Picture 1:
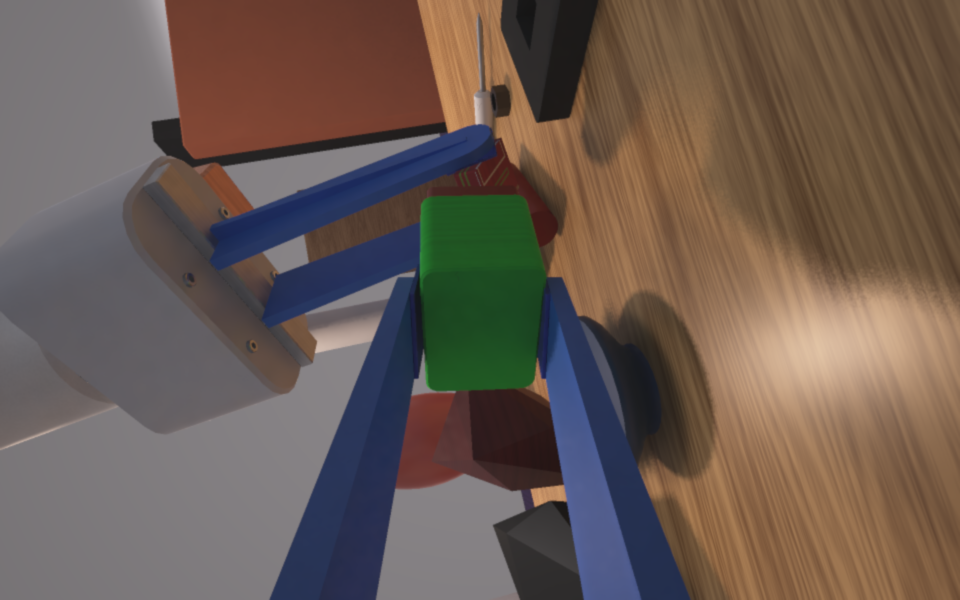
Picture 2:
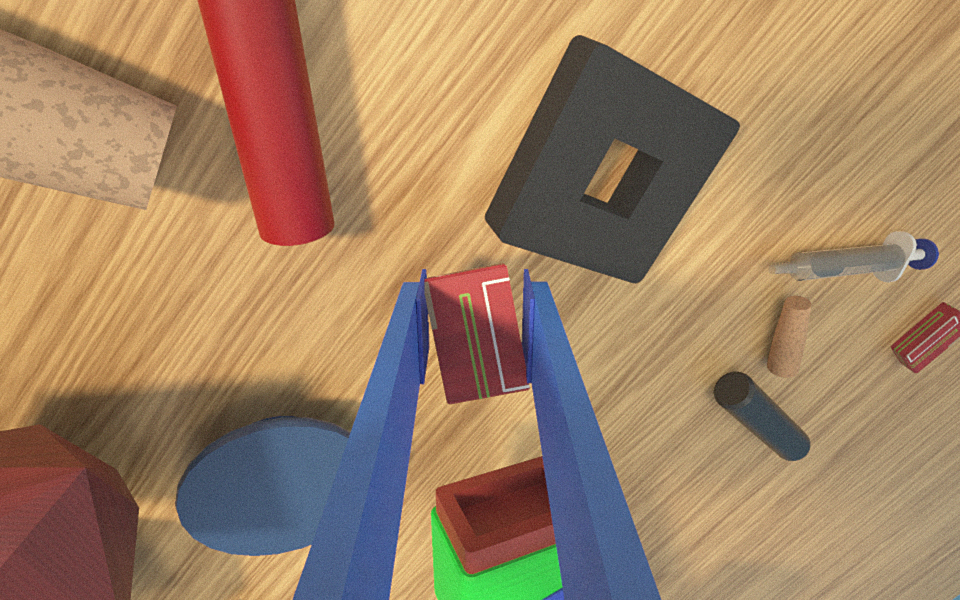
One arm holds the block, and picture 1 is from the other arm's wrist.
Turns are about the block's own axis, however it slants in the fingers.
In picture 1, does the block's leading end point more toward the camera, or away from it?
toward
